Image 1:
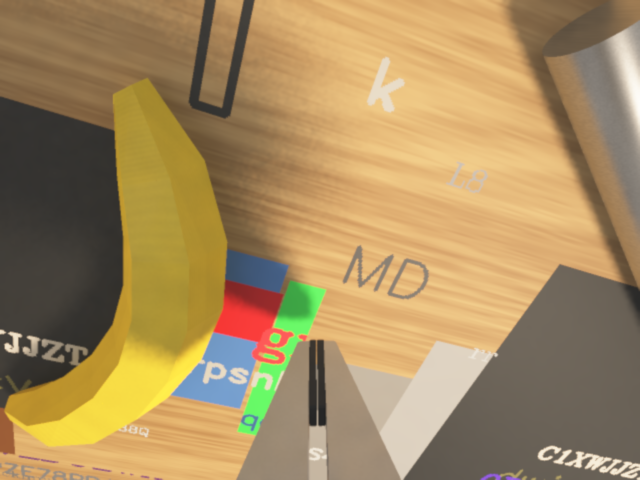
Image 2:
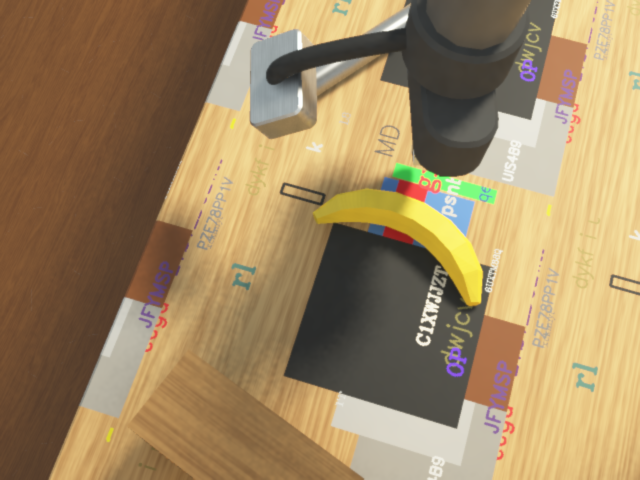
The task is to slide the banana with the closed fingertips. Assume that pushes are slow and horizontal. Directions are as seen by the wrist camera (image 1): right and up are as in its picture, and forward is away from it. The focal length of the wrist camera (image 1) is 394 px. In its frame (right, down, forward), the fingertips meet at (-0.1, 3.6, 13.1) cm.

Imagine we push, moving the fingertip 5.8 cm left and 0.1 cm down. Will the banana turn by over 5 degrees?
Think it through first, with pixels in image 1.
The push goes from (316, 348) to (141, 352).
In image 1, it goes mostly left.
The center of mass is at (134, 330).
The push's line passes below the center of mass.
Pushing left, below the center of mass, turns it clockwise.
Answer: Yes

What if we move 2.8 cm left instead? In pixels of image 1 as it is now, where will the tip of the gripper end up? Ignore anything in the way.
(233, 348)
